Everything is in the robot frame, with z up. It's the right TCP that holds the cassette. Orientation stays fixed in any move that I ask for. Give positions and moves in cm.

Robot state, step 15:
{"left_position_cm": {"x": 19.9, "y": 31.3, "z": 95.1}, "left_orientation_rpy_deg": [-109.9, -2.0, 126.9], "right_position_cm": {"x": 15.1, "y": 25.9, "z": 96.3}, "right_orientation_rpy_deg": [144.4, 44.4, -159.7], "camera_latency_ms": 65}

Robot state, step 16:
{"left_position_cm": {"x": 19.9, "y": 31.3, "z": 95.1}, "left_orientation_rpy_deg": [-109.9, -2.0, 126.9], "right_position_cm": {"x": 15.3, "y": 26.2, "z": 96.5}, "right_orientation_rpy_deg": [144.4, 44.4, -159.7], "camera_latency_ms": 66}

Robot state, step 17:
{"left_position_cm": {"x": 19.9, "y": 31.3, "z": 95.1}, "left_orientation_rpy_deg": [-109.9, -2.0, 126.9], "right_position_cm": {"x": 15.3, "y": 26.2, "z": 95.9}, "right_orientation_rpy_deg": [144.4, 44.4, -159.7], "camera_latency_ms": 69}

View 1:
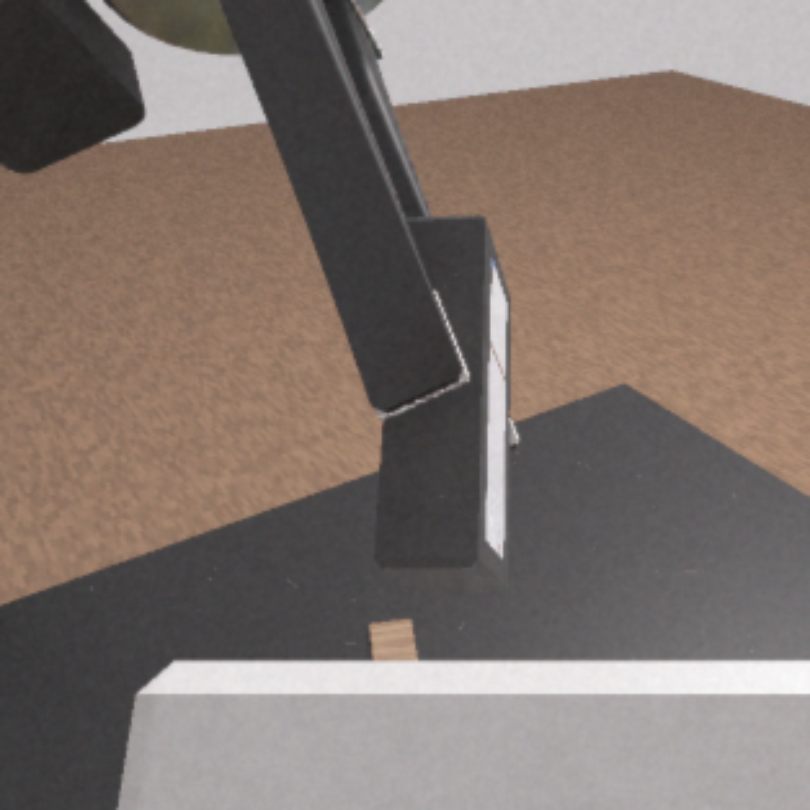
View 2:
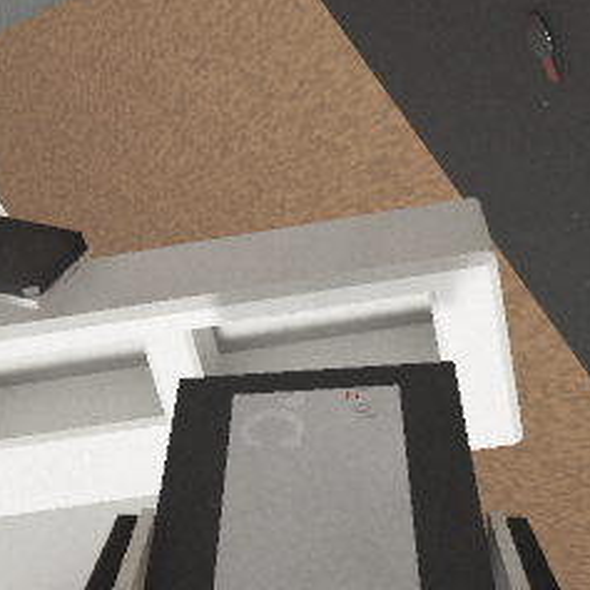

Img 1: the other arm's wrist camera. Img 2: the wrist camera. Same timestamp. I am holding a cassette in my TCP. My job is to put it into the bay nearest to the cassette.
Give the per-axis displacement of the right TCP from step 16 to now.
{"x": 0.0, "y": 0.0, "z": -0.6}
